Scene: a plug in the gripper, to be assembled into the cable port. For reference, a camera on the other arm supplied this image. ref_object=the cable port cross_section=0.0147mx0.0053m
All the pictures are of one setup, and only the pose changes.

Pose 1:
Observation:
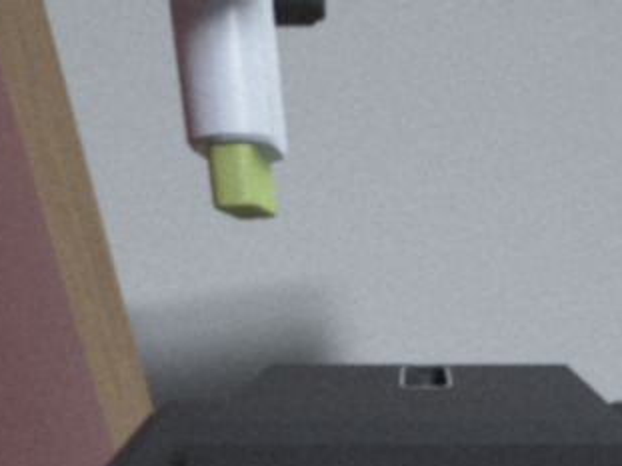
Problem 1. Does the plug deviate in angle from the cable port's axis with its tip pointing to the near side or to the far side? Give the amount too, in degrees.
near side, 5 deg
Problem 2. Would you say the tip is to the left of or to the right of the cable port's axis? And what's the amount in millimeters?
left, 20.5 mm
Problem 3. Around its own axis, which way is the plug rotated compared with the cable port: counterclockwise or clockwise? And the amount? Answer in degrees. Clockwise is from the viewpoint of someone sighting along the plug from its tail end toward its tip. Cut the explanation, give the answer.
0 deg
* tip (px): (247, 213)
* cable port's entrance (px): (425, 376)
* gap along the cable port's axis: 19.0 mm

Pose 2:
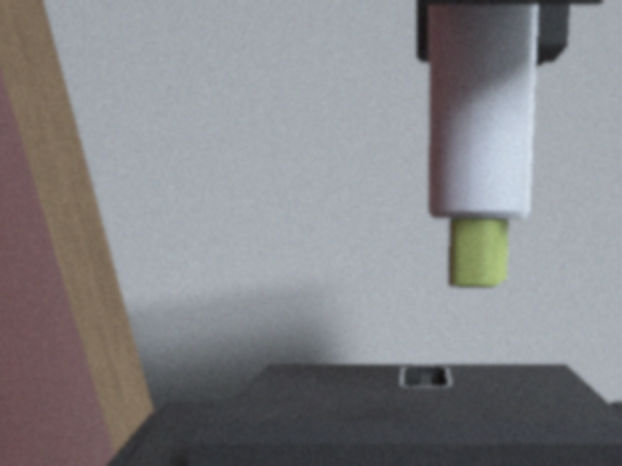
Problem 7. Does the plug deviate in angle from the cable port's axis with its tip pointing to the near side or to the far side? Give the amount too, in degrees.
0 deg
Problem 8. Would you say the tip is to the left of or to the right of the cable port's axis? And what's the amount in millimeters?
right, 5.9 mm
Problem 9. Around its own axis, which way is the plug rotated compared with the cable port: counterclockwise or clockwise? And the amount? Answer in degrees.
clockwise, 11 deg
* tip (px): (479, 283)
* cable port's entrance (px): (425, 376)
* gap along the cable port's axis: 11.9 mm

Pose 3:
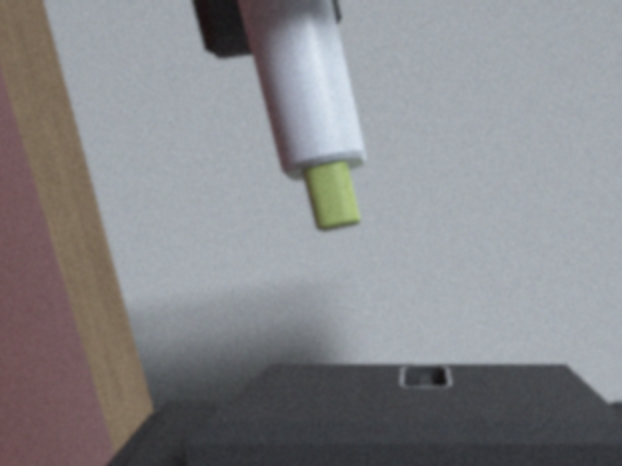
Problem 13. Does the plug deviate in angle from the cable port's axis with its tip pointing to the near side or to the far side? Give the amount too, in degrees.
near side, 1 deg
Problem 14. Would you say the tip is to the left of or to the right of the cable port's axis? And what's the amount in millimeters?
left, 10.0 mm
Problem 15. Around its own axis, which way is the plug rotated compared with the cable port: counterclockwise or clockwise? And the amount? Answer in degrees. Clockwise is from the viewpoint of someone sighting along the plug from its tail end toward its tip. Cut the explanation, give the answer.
counterclockwise, 3 deg
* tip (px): (340, 227)
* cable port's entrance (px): (425, 376)
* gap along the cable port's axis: 17.5 mm

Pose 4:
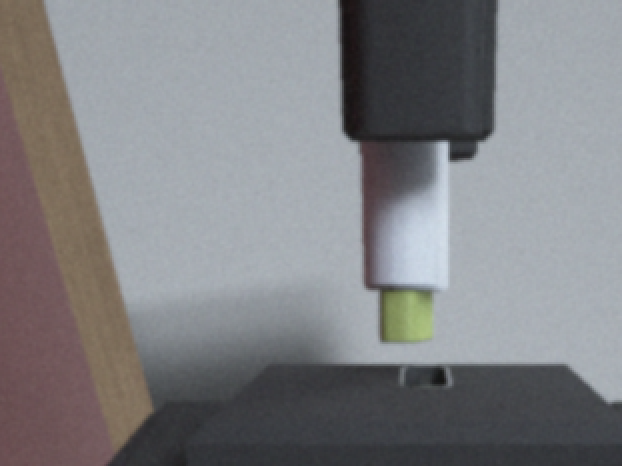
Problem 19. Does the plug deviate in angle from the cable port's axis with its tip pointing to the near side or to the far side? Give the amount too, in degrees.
near side, 5 deg
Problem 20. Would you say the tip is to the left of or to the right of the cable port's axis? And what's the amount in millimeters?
left, 2.3 mm
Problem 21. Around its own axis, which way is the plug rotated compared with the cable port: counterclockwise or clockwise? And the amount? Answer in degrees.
clockwise, 11 deg
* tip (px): (407, 341)
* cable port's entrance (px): (425, 376)
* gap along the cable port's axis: 3.3 mm

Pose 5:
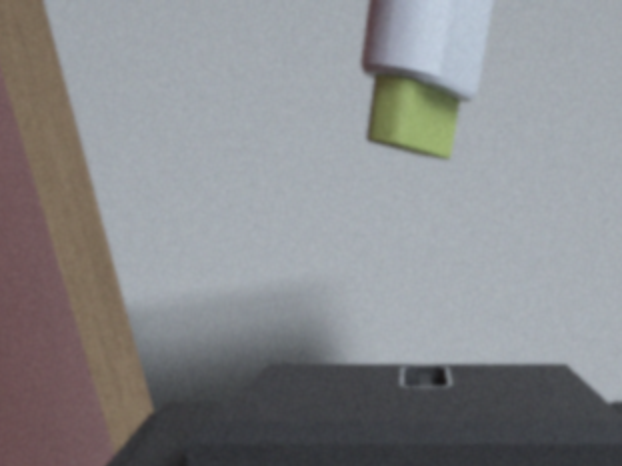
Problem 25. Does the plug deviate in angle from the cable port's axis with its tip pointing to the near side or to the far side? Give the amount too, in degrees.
far side, 3 deg
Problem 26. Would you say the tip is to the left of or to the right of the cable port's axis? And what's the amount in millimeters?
left, 1.8 mm
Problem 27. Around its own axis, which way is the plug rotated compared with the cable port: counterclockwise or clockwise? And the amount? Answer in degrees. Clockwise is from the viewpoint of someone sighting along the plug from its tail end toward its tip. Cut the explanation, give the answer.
clockwise, 25 deg
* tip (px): (410, 151)
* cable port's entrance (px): (425, 376)
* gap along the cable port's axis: 25.5 mm

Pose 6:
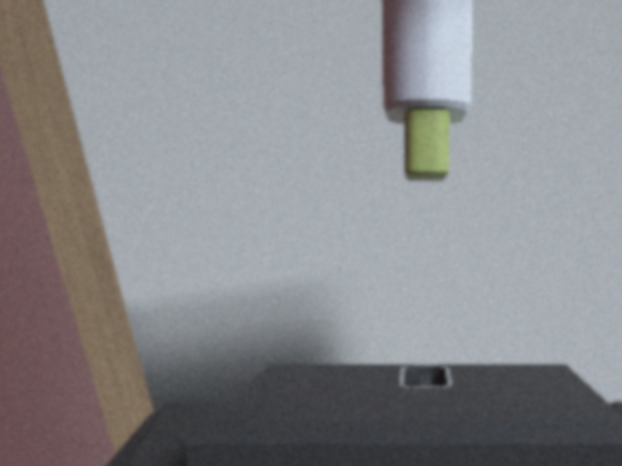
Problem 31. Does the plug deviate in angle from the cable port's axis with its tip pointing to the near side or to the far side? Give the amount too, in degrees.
0 deg
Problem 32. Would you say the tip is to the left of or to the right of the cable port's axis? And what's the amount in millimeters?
0.0 mm
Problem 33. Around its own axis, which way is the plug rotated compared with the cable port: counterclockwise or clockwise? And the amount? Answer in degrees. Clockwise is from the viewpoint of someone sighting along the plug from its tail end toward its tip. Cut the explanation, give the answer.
0 deg
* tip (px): (426, 177)
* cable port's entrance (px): (425, 376)
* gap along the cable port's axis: 22.9 mm

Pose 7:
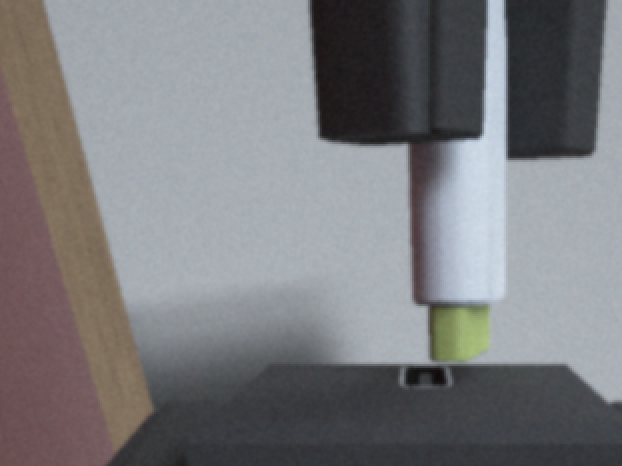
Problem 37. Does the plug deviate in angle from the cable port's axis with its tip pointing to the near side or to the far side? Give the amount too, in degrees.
near side, 2 deg
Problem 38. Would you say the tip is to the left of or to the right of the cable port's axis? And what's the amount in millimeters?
right, 4.3 mm
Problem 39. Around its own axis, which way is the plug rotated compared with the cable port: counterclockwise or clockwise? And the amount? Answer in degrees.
clockwise, 17 deg
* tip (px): (460, 355)
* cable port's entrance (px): (425, 376)
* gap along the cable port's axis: 2.4 mm

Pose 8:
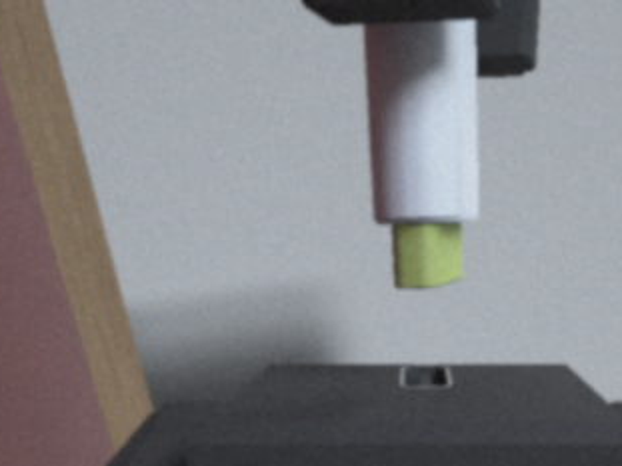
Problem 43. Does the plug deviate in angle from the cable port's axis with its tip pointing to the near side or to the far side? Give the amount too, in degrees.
0 deg
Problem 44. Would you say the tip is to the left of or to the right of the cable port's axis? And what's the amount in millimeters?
right, 0.5 mm
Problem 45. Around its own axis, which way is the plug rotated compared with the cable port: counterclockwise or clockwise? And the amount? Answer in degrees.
clockwise, 16 deg
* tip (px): (430, 283)
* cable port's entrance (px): (425, 376)
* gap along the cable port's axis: 11.5 mm
